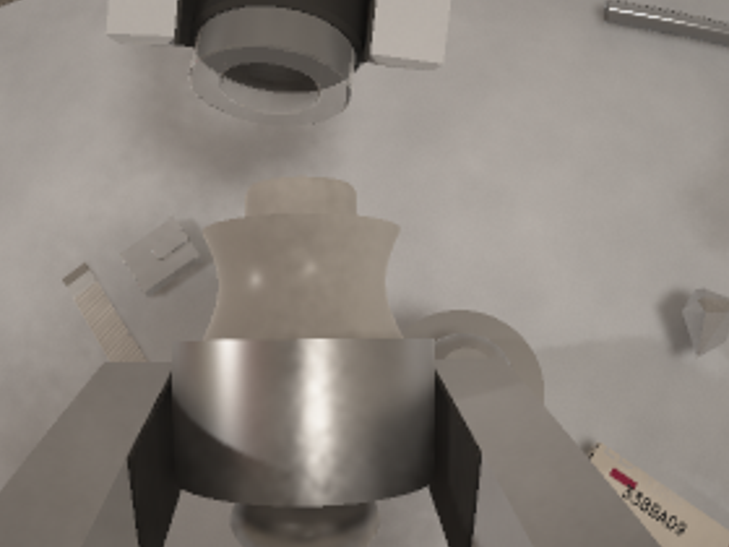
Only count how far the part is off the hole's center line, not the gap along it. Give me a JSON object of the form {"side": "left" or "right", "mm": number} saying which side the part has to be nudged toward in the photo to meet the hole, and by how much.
{"side": "left", "mm": 8}
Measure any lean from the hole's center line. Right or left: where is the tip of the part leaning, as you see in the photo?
left
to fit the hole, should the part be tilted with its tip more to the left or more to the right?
right
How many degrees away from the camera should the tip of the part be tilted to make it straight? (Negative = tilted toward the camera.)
7°
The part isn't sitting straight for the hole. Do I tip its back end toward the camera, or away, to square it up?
Toward
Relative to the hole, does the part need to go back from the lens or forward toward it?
Back from the lens, 6 mm.
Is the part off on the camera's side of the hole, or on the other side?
the camera's side
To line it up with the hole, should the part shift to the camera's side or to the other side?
the other side
